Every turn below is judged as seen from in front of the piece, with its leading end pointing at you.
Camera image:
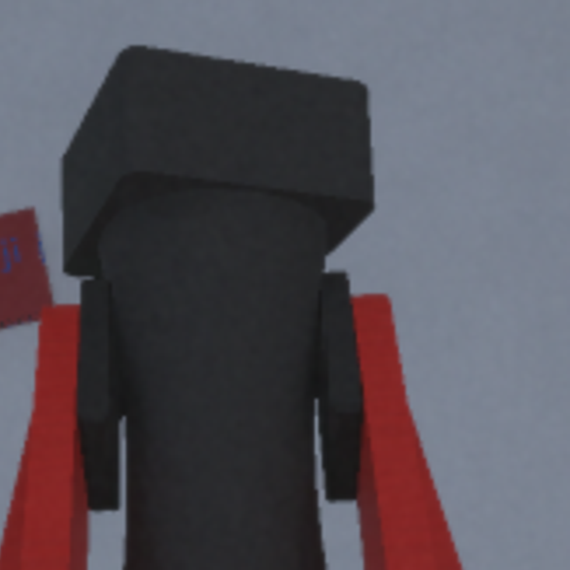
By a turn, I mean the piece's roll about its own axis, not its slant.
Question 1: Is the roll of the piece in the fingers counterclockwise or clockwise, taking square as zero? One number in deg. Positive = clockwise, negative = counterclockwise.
-20
